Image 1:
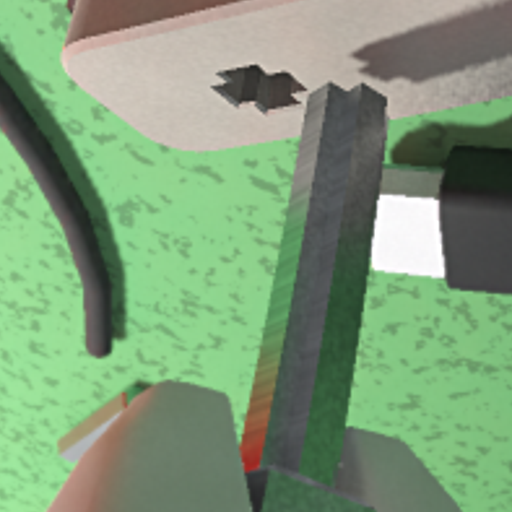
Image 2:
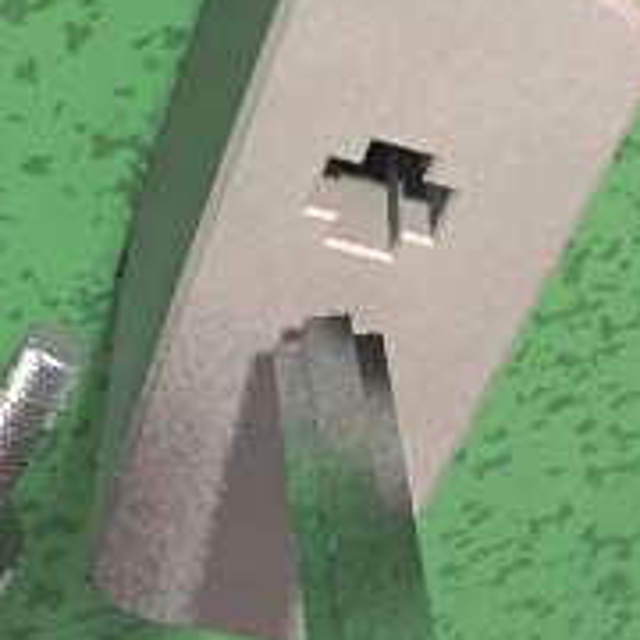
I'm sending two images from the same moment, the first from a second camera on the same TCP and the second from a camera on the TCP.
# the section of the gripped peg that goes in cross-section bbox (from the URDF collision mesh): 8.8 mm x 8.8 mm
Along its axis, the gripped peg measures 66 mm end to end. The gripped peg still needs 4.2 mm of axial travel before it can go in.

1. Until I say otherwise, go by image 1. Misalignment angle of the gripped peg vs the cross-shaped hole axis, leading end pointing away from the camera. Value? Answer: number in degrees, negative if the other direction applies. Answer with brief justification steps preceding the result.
If it were straight, the gripped peg would be seen about 61° from end-on
It's seen about 53° from end-on
Its back end leans 61 - 53 = 8° closer to the camera, so its leading end points farther from the camera
So: 8

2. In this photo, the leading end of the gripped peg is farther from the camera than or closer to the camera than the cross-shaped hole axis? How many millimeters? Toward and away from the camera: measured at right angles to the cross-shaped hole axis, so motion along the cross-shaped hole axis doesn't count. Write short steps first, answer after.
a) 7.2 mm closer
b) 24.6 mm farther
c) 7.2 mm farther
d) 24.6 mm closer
Image 1: leading end at (349, 104), cross-shaped hole at (261, 90)
Image 2: leading end at (327, 351), cross-shaped hole at (381, 201)
Let g be the gap along the axis, d the offset away from image 1's camera, and s the offset to the right in image 1
s ≈ 10.2 mm
In image 1 it looks 0.0 mm out along the axis: 0.88 g + 0.48 d - 0.02 s = 0.0
In image 2 it looks 11.8 mm out along the axis: 0.6 g - 0.68 d + 0.43 s = 11.8
Solving: g = 4.2 mm, d = -7.2 mm
So: a

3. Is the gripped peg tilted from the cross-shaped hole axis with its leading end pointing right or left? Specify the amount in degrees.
1 degree right

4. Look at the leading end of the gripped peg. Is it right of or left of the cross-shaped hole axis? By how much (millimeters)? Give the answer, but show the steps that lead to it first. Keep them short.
Leading end at (349, 104), cross-shaped hole at (261, 90)
Gap along the axis ≈ 4.2 mm
Pushed straight in, it lands at (353, 73)
Its miss has a component of 88.5 px right
Scale that way ≈ 8.64 px/mm
Offset = 88.5 / 8.64 = 10.2 mm
So: 10.2 mm right

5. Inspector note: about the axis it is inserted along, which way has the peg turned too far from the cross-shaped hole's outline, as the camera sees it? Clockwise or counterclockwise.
counterclockwise

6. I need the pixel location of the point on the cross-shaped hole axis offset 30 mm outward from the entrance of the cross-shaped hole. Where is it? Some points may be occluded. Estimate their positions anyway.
(218, 328)

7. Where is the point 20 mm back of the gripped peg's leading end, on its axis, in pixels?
(324, 258)

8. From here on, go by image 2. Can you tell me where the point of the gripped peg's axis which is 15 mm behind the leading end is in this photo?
(349, 500)

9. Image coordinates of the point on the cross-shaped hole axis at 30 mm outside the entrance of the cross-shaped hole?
(392, 482)

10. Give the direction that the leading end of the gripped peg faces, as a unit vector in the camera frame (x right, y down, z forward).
[-0.13, -0.78, 0.61]

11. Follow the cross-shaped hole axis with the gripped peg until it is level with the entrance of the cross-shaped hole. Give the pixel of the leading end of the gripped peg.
(327, 317)
